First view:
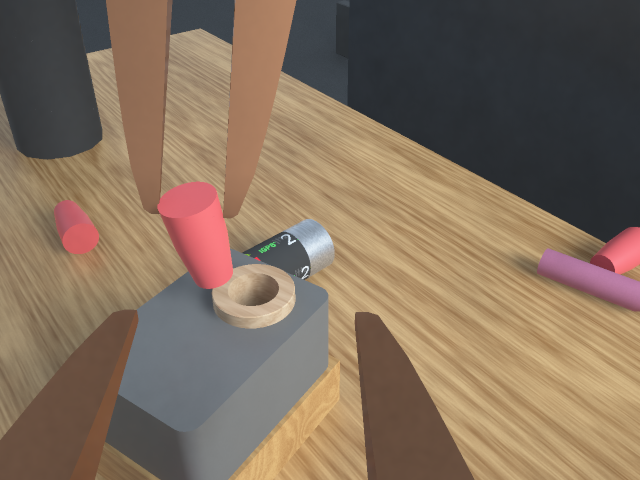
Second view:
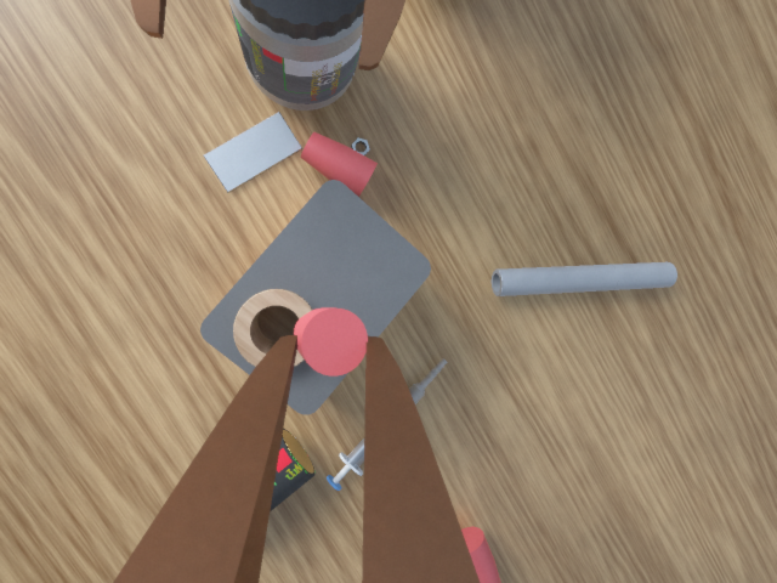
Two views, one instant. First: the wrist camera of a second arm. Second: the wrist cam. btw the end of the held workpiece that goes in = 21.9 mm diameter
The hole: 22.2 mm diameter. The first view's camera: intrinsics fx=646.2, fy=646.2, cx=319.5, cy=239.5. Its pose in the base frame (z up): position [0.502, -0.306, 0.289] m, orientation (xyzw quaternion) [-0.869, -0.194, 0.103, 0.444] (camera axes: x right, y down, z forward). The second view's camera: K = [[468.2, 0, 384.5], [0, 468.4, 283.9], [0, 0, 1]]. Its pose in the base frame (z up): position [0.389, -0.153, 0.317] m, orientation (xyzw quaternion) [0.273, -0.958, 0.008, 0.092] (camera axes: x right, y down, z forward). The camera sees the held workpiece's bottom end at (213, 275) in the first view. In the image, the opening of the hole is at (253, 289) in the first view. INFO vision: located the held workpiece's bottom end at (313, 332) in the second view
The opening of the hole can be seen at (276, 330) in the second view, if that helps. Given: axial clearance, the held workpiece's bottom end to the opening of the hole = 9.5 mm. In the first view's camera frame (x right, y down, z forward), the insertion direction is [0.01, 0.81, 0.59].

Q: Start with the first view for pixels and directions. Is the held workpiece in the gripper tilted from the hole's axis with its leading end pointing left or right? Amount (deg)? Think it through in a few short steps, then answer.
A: Leading end at (213, 275)
30 mm back along its center line: (194, 219)
If it were straight, that would be at (206, 215)
The difference has a component of 12.1 px left
At about 2.58 px/mm, that's 12.1 / 2.58 = 4.7 mm
Its back end leans asin(4.7 / 30) = 9° that way, so its leading end points right
Final answer: 9 degrees right
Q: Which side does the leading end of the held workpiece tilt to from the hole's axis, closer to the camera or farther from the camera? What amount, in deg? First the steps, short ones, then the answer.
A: If it were straight, the held workpiece would be seen about 52° from end-on
It's seen about 51° from end-on
Its back end leans 52 - 51 = 1° closer to the camera, so its leading end points farther from the camera
Final answer: 1 degree farther
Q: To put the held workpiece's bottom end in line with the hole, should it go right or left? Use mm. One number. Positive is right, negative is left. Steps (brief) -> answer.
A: Leading end at (213, 275), hole at (253, 289)
Gap along the axis ≈ 9.5 mm
Pushed straight in, it lands at (216, 292)
Its miss has a component of 37.4 px left
Scale that way ≈ 2.34 px/mm
Offset = 37.4 / 2.34 = 16.0 mm
Final answer: 16.0
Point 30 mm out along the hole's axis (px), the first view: (248, 232)
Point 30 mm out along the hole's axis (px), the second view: (272, 341)
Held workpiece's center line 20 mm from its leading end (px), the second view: (323, 336)
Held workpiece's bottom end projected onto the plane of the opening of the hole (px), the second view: (313, 329)
